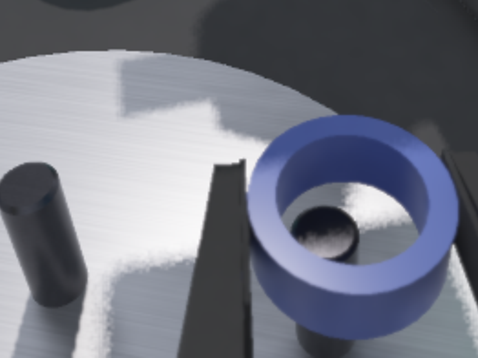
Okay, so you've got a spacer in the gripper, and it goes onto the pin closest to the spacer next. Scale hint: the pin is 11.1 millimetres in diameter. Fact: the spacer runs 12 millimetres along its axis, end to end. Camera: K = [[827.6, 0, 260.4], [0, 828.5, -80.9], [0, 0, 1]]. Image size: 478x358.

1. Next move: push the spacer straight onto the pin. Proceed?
Not yet. Swing the spacer's rear end 2 degrees to the left, pivoting on its lower end. Then push it straight on.

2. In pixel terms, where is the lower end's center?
(348, 242)

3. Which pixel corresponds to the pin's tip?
(324, 231)

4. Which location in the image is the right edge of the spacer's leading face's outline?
(448, 248)

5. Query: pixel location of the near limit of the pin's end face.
(324, 257)

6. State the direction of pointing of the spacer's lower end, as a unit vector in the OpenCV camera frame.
[0.02, 0.82, 0.58]

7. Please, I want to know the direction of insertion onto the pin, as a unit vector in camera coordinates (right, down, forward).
[0.05, 0.81, 0.58]

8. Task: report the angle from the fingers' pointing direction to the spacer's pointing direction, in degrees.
73

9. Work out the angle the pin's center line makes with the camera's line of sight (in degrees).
34

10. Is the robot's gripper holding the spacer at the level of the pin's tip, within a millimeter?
Yes

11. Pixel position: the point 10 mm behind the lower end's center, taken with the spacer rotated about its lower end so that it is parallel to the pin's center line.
(348, 203)

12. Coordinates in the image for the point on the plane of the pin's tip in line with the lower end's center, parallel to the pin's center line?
(348, 245)
